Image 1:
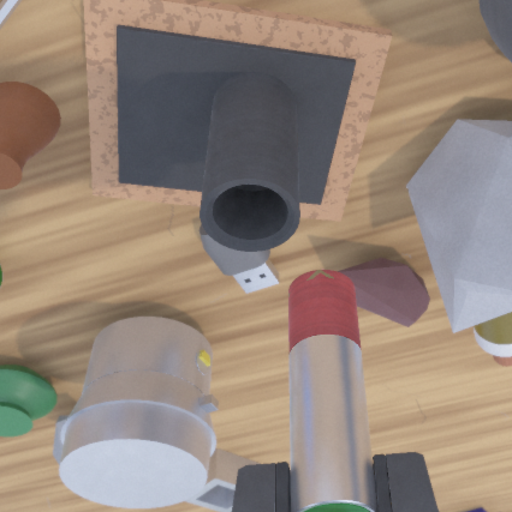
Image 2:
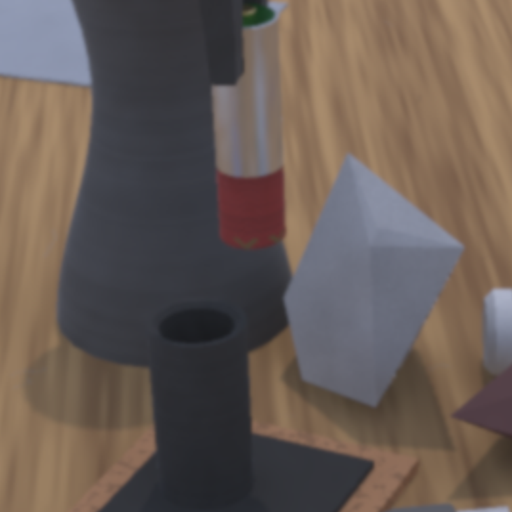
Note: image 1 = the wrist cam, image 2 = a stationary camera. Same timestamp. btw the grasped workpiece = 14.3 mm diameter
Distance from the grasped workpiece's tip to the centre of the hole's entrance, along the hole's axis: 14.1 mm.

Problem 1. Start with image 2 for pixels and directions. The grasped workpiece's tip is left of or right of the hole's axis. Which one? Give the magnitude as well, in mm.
Right, 13 mm
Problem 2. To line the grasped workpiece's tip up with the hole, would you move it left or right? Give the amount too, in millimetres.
Left, 13 mm
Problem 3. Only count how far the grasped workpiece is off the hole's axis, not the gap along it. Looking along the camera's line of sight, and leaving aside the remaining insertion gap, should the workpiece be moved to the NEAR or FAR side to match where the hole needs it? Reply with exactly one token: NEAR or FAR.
NEAR
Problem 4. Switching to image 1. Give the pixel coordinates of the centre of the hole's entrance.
(250, 216)
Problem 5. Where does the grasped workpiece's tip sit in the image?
(321, 290)
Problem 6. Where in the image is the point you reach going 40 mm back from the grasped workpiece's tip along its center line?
(331, 465)
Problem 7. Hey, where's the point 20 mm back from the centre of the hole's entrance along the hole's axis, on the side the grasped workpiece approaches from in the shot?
(247, 285)
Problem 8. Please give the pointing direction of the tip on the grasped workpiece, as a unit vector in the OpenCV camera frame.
[-0.05, -0.69, 0.72]
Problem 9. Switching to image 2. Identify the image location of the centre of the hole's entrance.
(196, 321)
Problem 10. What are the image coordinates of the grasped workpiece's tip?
(253, 235)
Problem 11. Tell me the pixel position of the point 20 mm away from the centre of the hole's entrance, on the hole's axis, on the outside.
(191, 238)
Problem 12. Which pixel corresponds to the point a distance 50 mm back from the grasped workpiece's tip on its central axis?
(243, 14)
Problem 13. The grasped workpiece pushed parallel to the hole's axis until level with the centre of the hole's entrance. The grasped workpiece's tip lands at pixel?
(255, 292)
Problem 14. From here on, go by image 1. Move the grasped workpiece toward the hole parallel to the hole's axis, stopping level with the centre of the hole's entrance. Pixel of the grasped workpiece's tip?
(319, 244)
